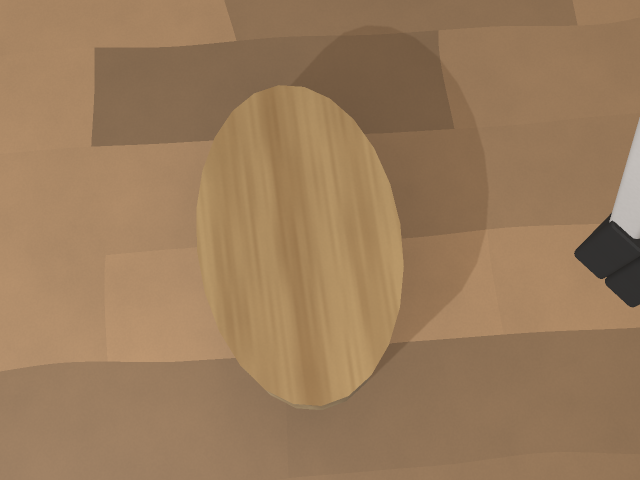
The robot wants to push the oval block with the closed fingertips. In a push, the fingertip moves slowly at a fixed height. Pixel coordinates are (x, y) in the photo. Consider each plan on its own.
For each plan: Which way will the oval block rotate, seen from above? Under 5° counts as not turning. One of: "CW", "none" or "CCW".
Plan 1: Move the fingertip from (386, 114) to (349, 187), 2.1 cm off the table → none
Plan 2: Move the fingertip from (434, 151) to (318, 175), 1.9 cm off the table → CCW
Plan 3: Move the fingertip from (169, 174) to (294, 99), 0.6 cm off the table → CW
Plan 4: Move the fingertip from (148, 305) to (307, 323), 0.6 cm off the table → CCW
